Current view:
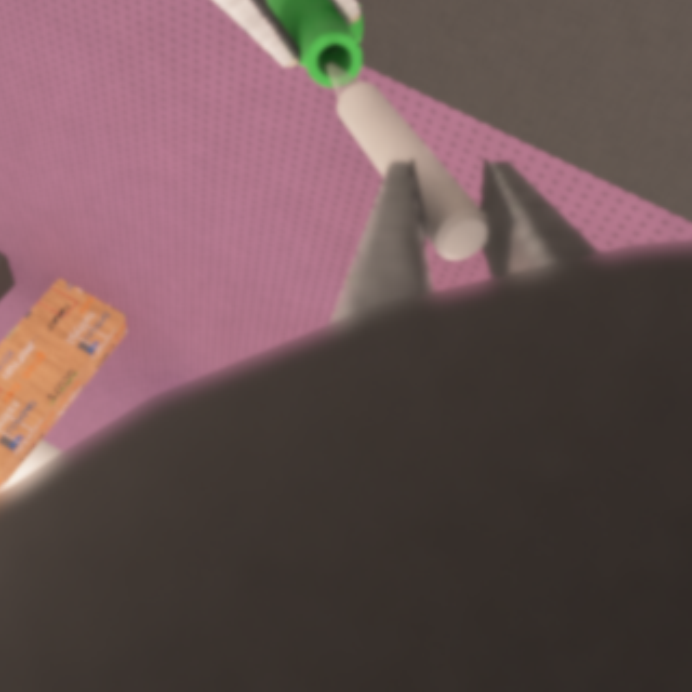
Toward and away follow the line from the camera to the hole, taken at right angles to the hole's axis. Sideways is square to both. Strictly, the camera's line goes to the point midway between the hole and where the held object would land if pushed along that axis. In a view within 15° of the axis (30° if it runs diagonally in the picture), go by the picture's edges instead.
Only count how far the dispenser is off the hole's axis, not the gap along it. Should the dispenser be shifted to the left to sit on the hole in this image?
No
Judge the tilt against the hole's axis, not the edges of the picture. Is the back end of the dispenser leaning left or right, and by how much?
Right, 8°
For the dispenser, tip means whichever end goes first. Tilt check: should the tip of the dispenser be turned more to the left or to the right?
right
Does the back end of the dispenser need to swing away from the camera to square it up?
No
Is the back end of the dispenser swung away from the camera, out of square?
Yes
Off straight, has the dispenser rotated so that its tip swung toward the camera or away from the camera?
Toward the camera
